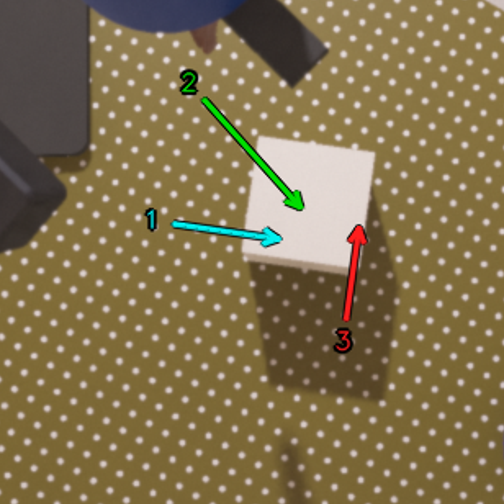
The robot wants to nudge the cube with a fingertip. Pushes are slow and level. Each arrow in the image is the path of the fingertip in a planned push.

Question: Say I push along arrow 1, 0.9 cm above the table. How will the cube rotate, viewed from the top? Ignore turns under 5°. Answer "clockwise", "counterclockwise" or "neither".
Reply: counterclockwise
